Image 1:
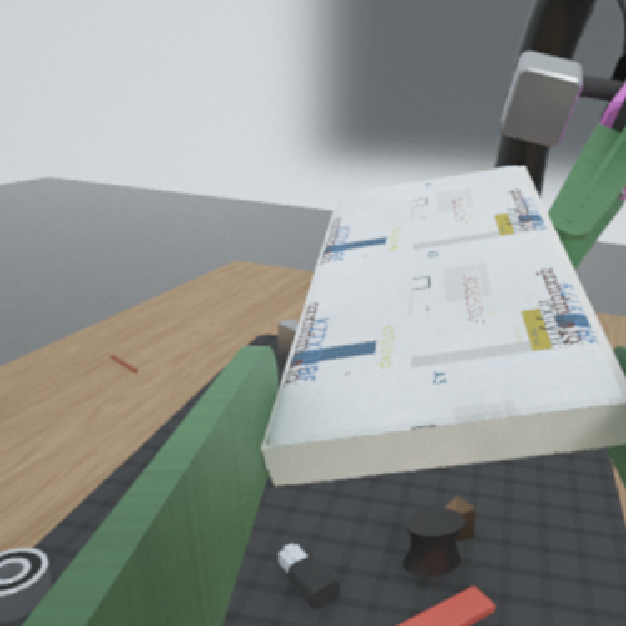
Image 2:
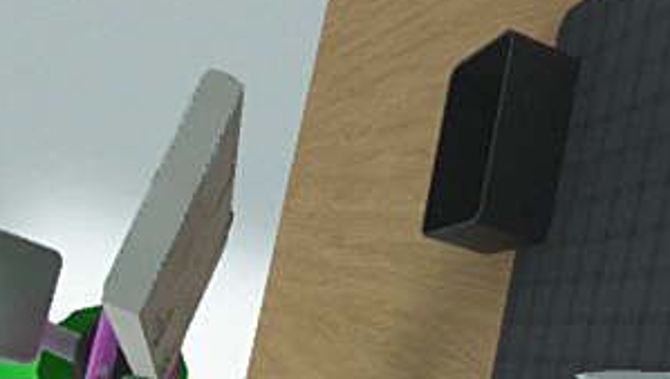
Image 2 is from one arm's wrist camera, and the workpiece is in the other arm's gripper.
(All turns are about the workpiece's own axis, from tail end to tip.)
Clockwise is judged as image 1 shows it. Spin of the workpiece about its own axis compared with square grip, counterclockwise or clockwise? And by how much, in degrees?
counterclockwise, 10 degrees
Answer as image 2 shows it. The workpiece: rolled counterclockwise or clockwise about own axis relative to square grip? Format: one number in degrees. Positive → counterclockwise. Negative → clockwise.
-10
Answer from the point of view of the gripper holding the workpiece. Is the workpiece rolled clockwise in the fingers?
no
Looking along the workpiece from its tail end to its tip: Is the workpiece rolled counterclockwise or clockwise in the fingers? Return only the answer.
counterclockwise
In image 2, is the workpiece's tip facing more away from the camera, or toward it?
toward
